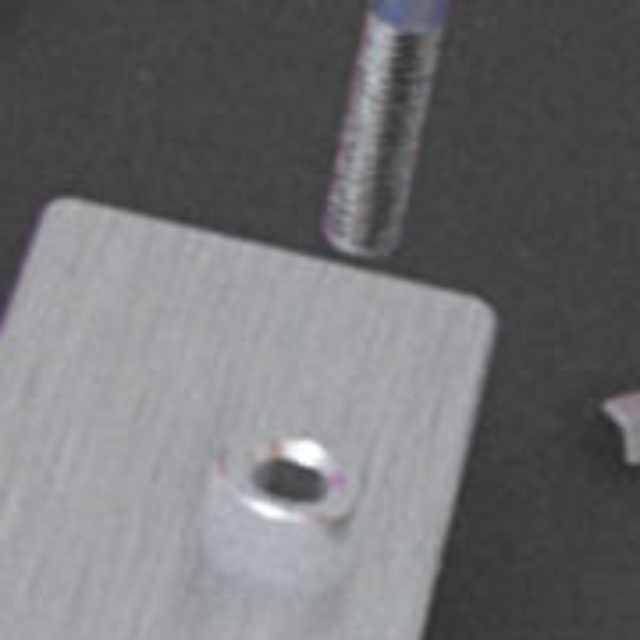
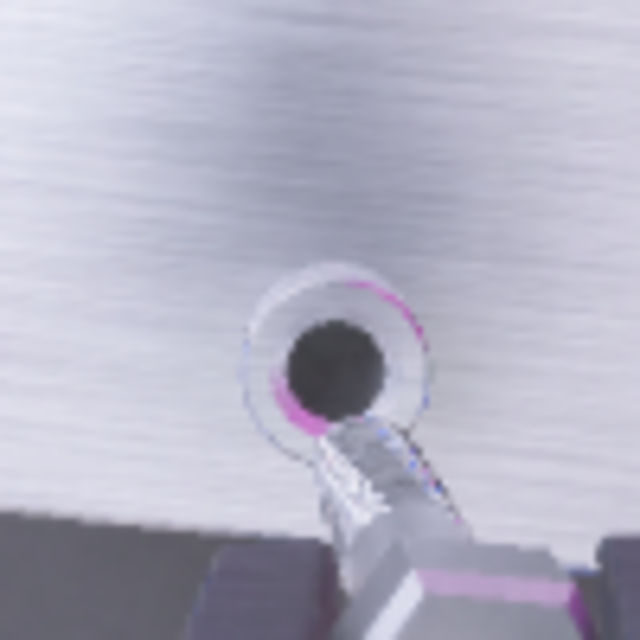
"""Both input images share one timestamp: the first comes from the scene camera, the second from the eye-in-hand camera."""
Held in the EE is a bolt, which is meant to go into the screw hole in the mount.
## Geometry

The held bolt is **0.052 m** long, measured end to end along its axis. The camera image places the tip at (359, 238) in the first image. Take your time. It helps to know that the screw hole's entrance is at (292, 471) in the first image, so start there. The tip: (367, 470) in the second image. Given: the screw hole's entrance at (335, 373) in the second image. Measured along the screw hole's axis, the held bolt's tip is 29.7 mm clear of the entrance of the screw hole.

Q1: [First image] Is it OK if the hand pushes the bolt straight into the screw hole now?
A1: No. Tilt the bolt's rear end 4° toward the viewer, pivoting on its tip. Move the bolt 1.4 mm to the left and 1.9 mm toward the viewer. Then slide it straight in.
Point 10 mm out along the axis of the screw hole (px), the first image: (309, 396)
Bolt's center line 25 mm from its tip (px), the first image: (402, 30)
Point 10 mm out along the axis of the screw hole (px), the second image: (337, 395)
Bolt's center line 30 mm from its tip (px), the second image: (420, 586)
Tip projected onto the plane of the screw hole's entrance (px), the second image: (357, 391)
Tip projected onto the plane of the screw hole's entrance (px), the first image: (307, 464)
